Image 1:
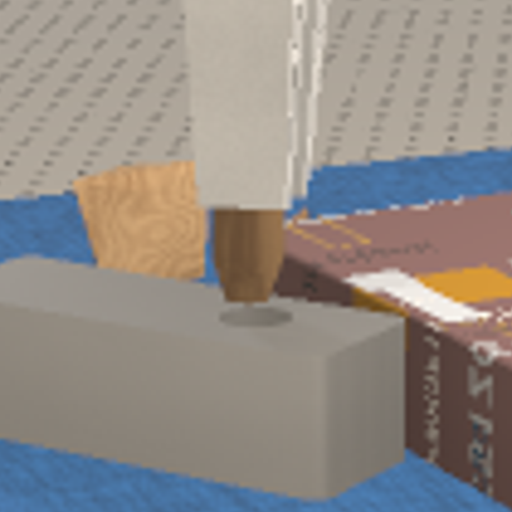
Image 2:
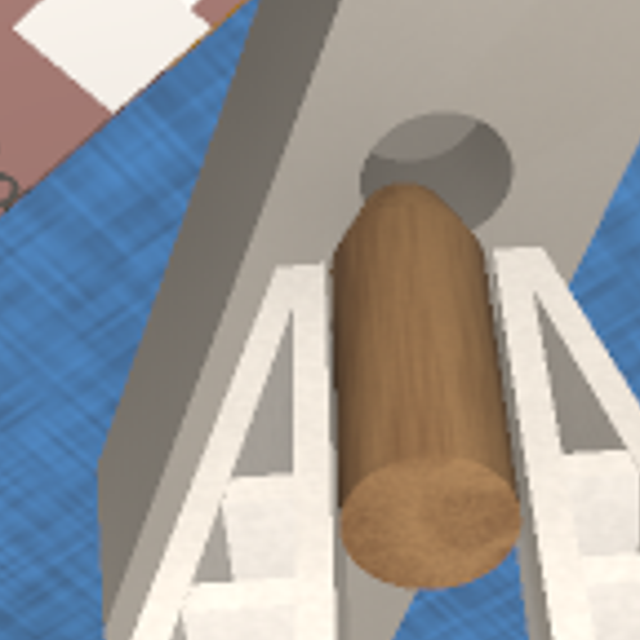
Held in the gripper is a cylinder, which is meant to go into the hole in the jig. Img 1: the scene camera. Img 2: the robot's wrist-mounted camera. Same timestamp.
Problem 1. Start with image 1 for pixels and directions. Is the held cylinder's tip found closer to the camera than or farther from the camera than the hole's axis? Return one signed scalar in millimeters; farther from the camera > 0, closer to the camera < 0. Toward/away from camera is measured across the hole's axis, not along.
3.4

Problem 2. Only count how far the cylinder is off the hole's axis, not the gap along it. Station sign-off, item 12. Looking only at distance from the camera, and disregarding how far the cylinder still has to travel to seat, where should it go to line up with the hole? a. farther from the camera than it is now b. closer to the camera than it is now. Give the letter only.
b

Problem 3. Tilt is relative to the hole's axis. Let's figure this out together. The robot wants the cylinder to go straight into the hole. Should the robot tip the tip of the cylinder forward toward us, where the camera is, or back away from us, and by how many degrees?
Back away from us, 5 degrees.

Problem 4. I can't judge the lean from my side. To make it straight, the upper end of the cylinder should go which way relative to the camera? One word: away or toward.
toward

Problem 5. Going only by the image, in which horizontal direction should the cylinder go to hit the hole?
Rightward
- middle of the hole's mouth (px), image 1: x=255, y=317
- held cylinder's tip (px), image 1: x=246, y=299
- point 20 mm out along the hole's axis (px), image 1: x=254, y=196
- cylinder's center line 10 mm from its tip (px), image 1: x=248, y=238
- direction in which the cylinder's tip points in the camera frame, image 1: [-0.03, 1.00, 0.08]
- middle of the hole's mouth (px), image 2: x=436, y=178
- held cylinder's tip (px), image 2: x=403, y=220
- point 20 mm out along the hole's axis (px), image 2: x=480, y=333
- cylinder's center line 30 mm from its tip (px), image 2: x=425, y=469
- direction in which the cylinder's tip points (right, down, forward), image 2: [0.00, -0.63, 0.77]
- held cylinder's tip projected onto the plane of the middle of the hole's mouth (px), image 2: x=399, y=205
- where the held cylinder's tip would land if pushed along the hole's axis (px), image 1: x=246, y=311
